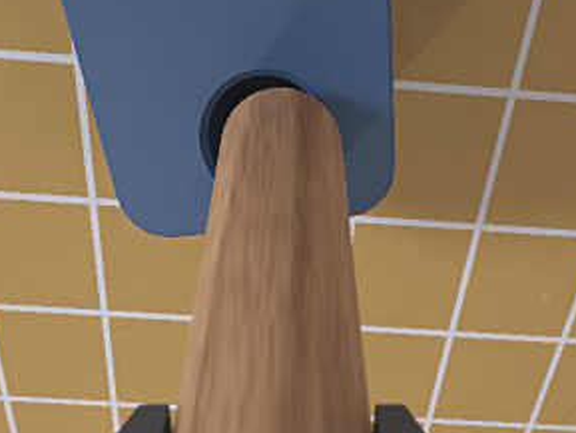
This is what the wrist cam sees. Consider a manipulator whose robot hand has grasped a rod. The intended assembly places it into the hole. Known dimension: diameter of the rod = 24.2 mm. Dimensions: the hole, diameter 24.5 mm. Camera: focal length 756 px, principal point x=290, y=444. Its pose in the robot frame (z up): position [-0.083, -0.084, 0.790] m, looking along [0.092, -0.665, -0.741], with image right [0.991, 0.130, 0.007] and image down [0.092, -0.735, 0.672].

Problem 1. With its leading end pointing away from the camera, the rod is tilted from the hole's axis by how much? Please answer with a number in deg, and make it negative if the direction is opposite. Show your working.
Leading end at x=281, y=146
50 mm back along its center line: x=277, y=281
If it were straight, that would be at x=280, y=270
The difference has a component of 11.1 px further from the camera
At about 5.76 px/mm, that's 11.1 / 5.76 = 1.9 mm
Its back end leans asin(1.9 / 50) = 2° that way, so its leading end points nearer to the camera
Final answer: -2

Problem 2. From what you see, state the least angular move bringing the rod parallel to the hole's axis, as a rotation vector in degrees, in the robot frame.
[-2, 0, 0]

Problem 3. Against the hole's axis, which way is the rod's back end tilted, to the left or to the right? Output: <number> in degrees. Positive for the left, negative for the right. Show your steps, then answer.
Leading end at x=281, y=146
50 mm back along its center line: x=277, y=281
If it were straight, that would be at x=280, y=270
The difference has a component of 2.7 px to the left
At about 6.47 px/mm, that's 2.7 / 6.47 = 0.4 mm
Its back end leans asin(0.4 / 50) = 0° that way
Final answer: 0

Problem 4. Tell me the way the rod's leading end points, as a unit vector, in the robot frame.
[0.00, 0.04, -1.00]

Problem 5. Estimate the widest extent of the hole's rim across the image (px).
120 px

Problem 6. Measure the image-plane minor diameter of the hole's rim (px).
117 px

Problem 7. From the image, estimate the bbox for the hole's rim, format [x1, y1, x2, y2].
[207, 77, 325, 197]

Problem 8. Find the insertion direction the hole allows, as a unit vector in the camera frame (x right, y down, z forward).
[-0.01, -0.67, 0.74]

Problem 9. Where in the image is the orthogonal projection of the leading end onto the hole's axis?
x=266, y=147

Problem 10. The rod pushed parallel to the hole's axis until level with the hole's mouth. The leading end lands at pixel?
x=281, y=140
